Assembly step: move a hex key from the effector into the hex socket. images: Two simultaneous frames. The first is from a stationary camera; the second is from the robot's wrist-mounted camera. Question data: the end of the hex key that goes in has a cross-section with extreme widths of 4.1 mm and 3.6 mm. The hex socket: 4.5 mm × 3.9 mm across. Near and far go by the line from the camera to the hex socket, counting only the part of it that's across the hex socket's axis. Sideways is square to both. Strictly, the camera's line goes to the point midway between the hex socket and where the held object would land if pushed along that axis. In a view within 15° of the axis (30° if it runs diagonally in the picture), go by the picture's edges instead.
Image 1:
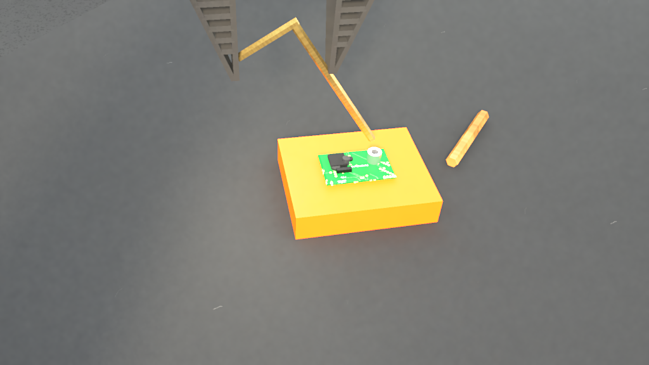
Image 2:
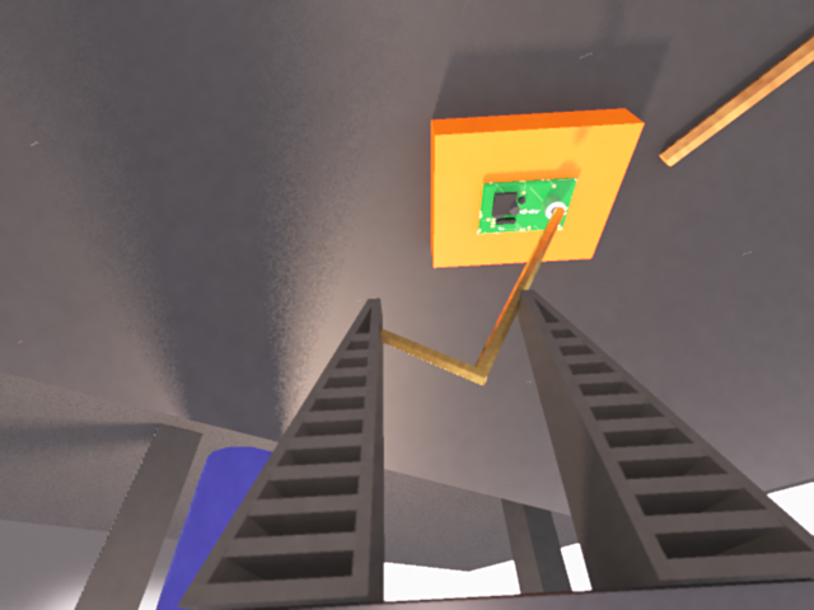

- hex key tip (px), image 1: (372, 139)
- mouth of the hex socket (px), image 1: (374, 151)
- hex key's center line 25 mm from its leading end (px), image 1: (351, 109)
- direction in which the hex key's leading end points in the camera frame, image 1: [0.47, 0.55, 0.69]
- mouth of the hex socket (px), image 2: (555, 210)
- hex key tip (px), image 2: (559, 210)
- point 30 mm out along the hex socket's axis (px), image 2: (582, 256)
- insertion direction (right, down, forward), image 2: [-0.04, -0.71, 0.70]
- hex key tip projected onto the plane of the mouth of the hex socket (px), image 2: (555, 202)
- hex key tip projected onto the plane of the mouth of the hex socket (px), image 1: (371, 147)
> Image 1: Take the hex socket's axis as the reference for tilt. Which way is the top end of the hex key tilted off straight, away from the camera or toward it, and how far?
Toward the camera, 14 degrees
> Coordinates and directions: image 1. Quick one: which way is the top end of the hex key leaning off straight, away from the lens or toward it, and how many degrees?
Toward the lens, 14°
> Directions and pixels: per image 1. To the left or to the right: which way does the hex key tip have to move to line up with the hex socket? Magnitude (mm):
2.2 mm right
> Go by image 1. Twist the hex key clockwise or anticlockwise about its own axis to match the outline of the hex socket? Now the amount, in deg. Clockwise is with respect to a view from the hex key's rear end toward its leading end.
Unclear from this view: probably between 12° clockwise and 19° anticlockwise. A closer look or another angle would help.
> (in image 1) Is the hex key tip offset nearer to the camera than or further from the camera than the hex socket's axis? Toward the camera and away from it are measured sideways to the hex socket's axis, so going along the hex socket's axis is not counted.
further
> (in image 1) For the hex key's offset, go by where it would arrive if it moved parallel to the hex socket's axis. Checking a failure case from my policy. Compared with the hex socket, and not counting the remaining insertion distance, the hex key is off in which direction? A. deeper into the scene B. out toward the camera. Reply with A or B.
A
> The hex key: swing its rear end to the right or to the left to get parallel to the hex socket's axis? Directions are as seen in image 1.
right
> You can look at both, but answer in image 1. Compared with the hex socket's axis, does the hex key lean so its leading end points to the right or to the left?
right
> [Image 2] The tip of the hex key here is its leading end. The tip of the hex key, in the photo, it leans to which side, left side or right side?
right
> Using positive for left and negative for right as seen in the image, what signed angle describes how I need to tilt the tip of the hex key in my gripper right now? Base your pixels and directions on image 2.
26°
